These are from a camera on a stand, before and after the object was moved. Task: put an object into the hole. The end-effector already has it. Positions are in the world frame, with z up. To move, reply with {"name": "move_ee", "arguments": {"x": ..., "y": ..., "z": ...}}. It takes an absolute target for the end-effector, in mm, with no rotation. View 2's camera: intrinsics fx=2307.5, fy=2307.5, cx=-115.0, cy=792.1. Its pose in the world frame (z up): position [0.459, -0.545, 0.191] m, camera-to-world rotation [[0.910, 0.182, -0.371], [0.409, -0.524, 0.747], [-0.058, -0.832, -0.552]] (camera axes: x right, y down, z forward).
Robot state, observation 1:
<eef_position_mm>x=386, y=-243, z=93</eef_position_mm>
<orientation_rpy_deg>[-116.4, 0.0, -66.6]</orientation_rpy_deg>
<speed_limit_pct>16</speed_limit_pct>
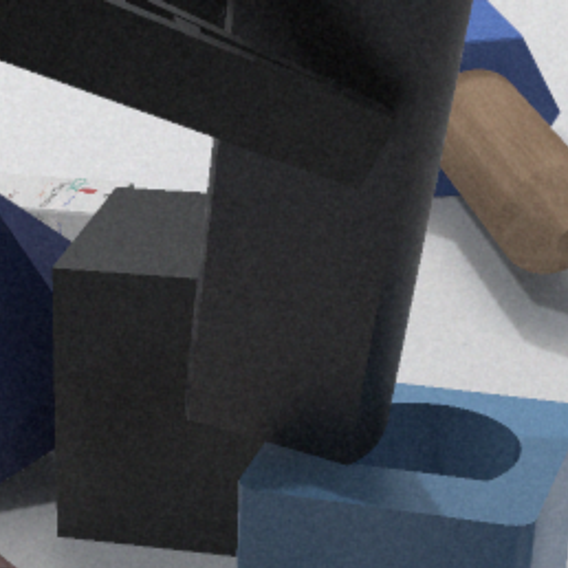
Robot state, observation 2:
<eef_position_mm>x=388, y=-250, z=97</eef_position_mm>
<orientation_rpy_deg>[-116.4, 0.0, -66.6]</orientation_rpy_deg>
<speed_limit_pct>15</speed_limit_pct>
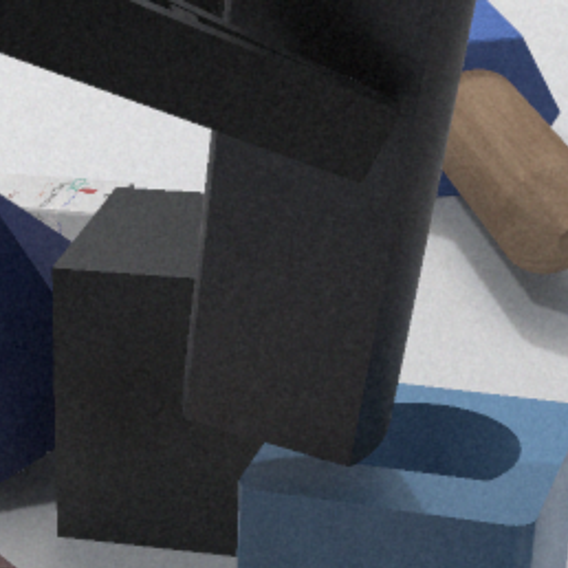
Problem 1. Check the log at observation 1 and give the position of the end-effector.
x=386, y=-243, z=93
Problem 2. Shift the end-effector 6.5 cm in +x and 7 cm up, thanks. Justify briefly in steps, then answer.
Now at x=388, y=-250, z=97
Move by x=65, y=0, z=70
x: 388 + 65 = 453
y: -250 + 0 = -250
z: 97 + 70 = 167
Final answer: {"name": "move_ee", "arguments": {"x": 453, "y": -250, "z": 167}}
